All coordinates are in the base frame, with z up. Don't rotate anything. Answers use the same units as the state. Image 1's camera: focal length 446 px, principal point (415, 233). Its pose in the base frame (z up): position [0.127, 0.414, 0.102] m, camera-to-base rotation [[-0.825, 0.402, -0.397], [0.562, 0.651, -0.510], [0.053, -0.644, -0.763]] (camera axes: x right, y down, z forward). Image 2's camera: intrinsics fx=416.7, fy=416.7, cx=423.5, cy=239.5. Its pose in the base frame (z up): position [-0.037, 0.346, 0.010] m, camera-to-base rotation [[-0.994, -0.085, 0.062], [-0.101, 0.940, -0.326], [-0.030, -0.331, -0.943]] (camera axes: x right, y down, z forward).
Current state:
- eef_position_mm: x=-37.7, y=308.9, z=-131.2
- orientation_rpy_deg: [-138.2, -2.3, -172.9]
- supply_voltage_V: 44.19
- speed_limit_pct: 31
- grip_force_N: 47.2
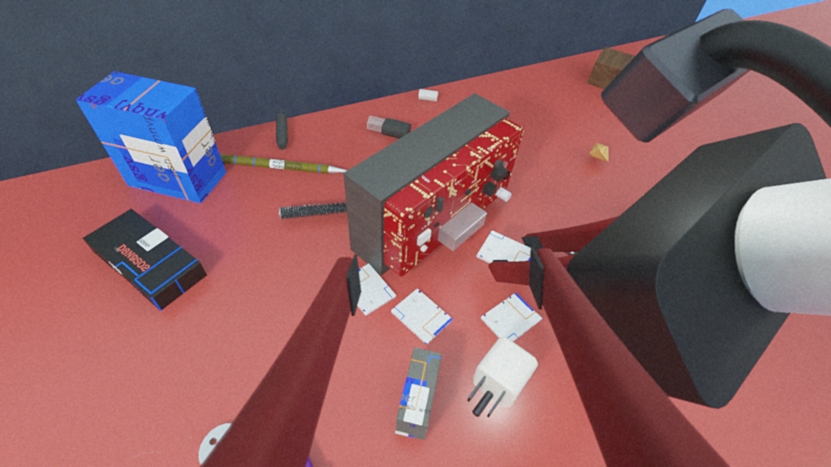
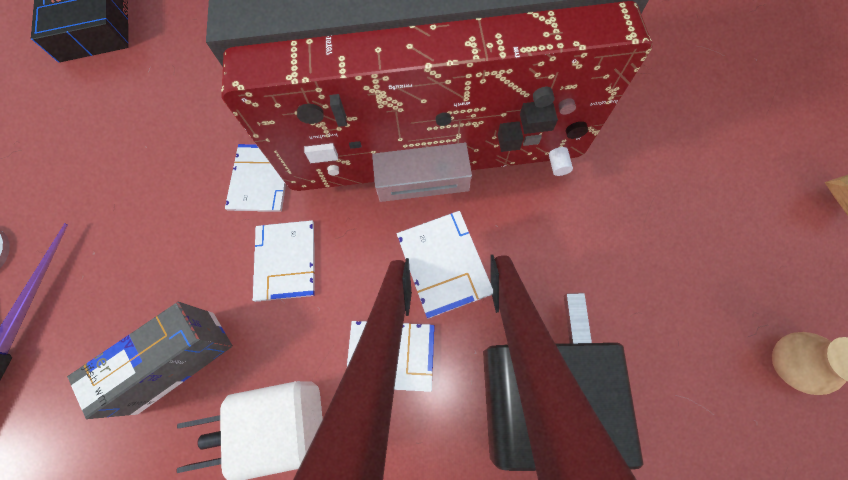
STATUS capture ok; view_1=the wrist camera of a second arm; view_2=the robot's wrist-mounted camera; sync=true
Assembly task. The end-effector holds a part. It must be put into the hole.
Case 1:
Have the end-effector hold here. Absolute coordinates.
x=-37.7, y=308.9, z=-131.2
